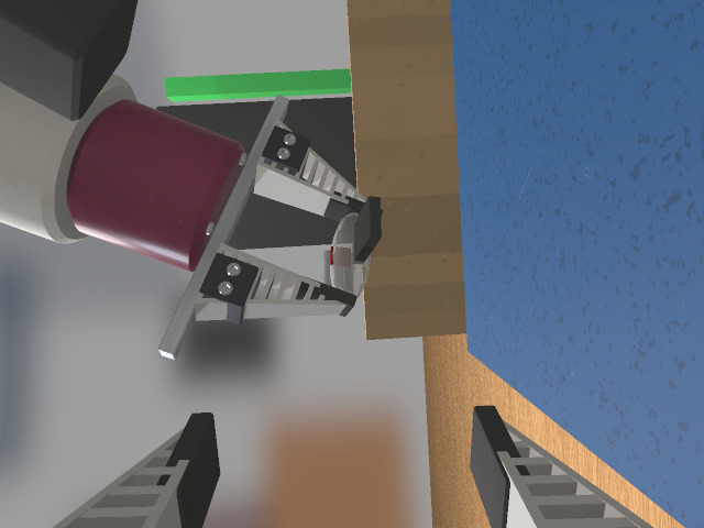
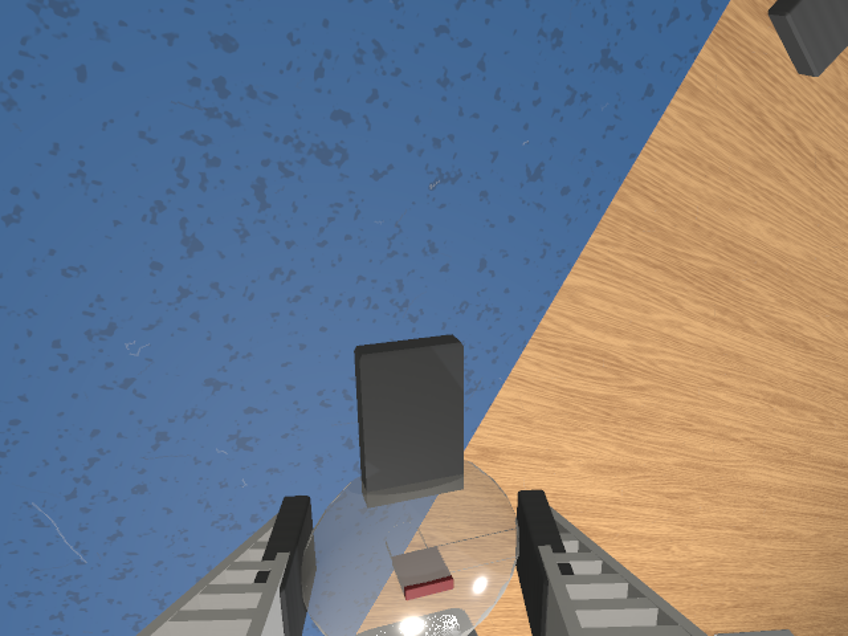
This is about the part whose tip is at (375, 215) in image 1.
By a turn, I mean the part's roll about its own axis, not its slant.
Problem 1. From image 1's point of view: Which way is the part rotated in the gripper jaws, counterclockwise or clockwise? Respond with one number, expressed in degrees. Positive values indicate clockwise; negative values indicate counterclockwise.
-17

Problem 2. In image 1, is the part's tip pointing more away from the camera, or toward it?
Toward

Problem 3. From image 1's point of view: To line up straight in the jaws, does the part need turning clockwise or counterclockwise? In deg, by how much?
Clockwise, 17°

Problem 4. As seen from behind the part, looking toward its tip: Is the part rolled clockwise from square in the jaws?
Yes

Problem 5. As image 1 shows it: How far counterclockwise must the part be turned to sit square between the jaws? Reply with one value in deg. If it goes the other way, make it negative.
-17
